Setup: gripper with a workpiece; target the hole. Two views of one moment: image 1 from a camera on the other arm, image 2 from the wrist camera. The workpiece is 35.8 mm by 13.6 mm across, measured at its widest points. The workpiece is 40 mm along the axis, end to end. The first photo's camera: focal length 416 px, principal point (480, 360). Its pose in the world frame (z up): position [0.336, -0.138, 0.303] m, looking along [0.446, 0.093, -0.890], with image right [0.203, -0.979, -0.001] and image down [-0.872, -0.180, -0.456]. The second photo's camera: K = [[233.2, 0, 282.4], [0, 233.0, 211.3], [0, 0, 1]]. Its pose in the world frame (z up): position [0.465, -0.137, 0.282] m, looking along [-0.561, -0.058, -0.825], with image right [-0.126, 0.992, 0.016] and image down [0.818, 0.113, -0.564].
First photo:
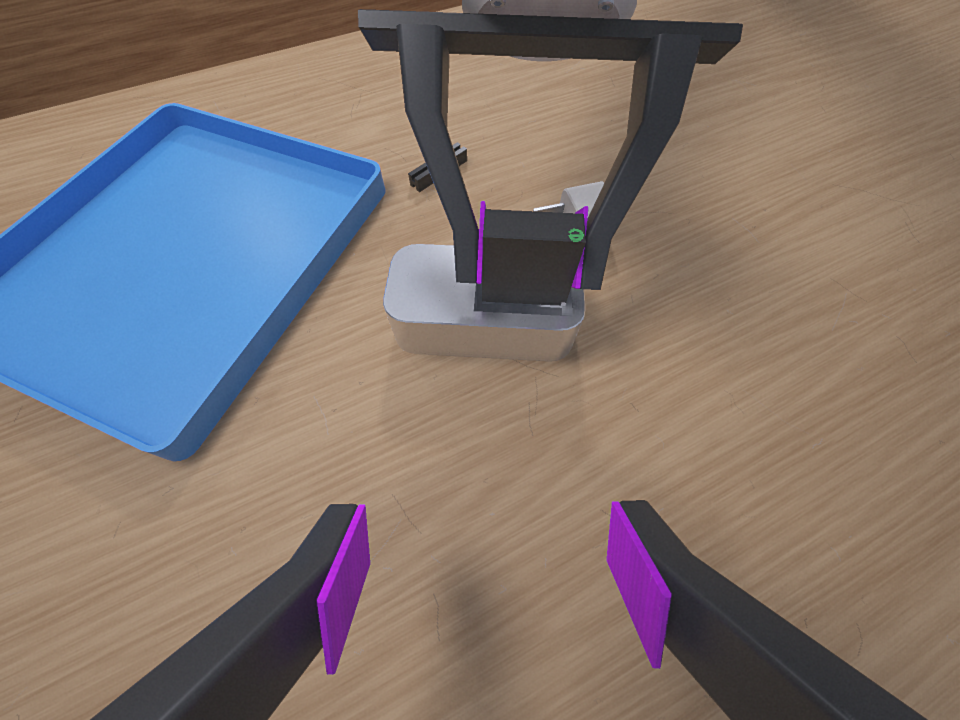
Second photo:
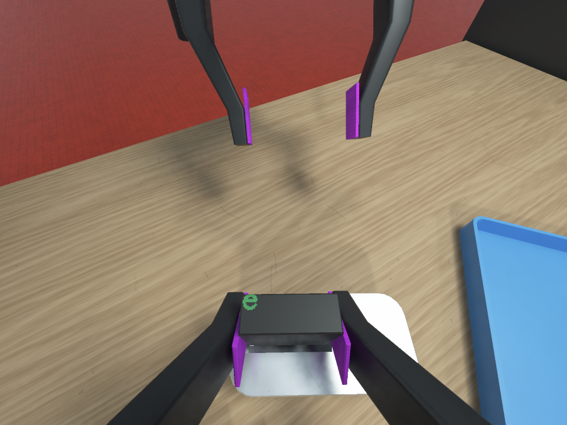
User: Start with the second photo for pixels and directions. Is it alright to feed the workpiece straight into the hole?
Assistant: Yes. It's lined up and straight, so push it straight in.
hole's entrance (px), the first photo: (523, 294)
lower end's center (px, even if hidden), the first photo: (523, 291)
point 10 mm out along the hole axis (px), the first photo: (525, 280)
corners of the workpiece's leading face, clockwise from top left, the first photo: (484, 278), (562, 282), (563, 305), (483, 301)
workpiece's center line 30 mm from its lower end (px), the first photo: (531, 243)
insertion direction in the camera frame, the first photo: [0.00, 0.46, 0.89]
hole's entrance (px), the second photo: (287, 328)
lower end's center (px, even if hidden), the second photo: (287, 329)
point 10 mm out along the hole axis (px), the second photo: (288, 325)
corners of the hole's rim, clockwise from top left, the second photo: (246, 307), (327, 306), (332, 351), (243, 353)
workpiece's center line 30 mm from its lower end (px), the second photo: (289, 318)
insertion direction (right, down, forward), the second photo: [-0.02, 0.56, 0.83]
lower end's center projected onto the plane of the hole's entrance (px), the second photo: (287, 329)
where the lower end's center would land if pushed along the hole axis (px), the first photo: (523, 293)
